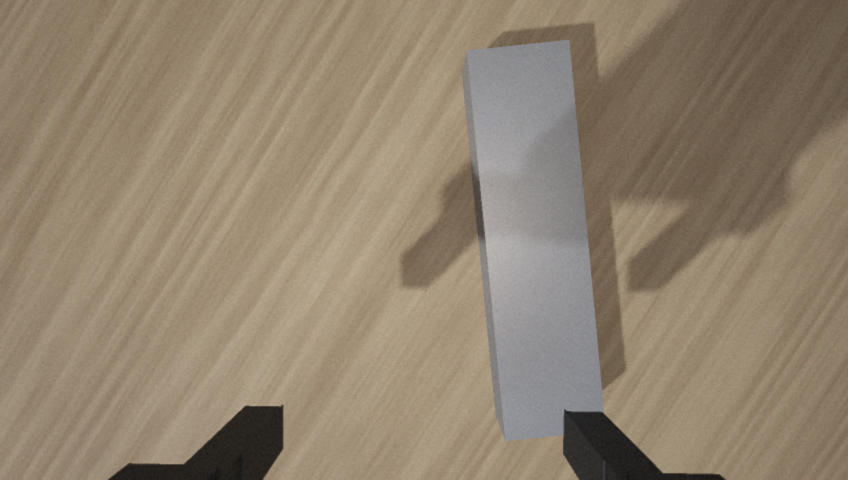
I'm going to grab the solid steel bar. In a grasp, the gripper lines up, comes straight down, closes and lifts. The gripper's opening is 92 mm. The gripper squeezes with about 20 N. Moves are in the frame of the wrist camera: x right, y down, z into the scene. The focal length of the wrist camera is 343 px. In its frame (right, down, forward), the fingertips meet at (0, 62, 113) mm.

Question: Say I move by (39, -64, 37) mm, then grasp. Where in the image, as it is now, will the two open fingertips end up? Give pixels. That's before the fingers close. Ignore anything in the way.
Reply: (408, 234) and (619, 237)

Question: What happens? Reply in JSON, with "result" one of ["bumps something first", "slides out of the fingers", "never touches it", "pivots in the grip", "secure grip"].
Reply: {"result": "secure grip"}

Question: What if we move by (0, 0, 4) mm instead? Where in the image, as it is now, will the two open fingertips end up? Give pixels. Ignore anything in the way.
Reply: (288, 419) and (558, 424)

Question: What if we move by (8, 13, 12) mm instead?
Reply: (319, 444) and (571, 448)

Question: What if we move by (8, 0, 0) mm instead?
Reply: (307, 426) and (587, 431)

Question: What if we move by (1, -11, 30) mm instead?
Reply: (315, 360) and (535, 364)

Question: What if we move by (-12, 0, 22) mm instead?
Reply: (275, 396) and (509, 400)
